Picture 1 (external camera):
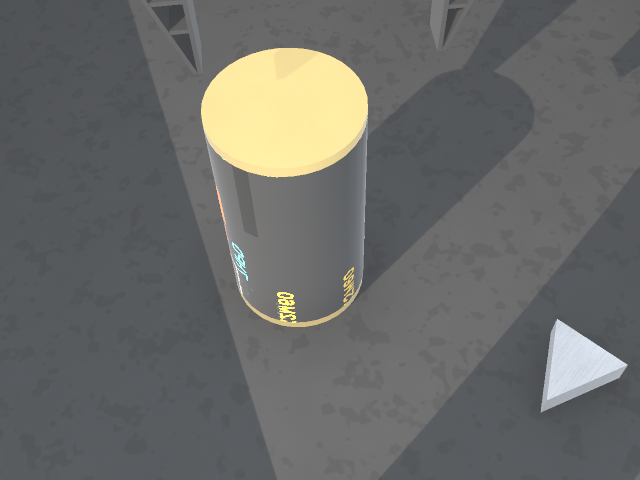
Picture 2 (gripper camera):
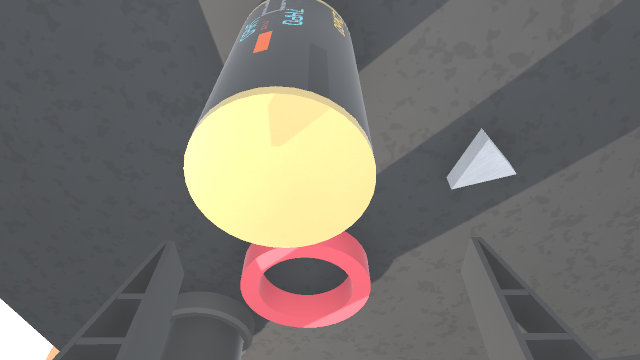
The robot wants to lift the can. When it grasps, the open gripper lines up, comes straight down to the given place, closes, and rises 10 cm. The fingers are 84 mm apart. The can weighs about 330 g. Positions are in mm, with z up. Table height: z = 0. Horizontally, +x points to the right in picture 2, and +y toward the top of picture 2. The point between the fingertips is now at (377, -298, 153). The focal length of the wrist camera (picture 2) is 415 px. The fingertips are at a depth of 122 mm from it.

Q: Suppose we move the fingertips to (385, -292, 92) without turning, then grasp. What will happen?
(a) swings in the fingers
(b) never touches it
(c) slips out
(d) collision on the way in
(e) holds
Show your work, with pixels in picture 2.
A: Open fingertips: (235, 133) and (445, 130)
Their height above the table: 92 mm
Way in: a finger hits the can at (209, 160).
Answer: d
